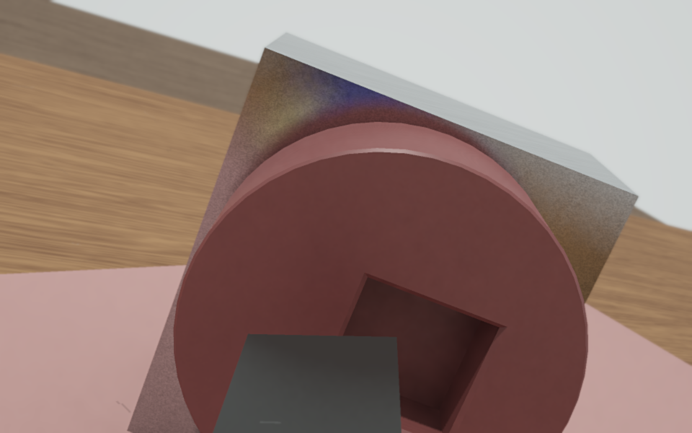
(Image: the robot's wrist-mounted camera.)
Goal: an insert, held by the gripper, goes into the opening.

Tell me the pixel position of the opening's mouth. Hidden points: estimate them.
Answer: (406, 365)
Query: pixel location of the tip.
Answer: (322, 399)
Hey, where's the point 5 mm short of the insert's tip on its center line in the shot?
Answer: (320, 414)
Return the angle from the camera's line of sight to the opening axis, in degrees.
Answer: 26
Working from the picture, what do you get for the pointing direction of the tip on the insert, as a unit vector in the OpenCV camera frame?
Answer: [0.03, -0.27, 0.96]
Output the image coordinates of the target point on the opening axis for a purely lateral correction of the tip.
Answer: (411, 423)
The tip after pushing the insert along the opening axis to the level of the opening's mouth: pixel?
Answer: (329, 343)
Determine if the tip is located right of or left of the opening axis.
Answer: Left
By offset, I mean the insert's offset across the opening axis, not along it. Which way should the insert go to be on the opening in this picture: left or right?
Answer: right
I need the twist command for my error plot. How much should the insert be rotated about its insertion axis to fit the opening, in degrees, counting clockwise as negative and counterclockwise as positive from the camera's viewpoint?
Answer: -21°
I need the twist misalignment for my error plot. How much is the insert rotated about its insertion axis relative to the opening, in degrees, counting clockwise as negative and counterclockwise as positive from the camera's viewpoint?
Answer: 21°
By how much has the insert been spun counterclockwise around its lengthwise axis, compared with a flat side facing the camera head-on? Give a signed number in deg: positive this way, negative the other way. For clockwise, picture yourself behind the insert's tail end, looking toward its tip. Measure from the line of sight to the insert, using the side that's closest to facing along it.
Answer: 7
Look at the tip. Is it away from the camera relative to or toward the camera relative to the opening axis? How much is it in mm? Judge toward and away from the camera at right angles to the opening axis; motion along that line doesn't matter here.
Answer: 4.0 mm toward
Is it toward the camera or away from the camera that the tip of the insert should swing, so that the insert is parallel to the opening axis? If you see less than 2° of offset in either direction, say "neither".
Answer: neither
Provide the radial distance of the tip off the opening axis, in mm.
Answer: 15.6
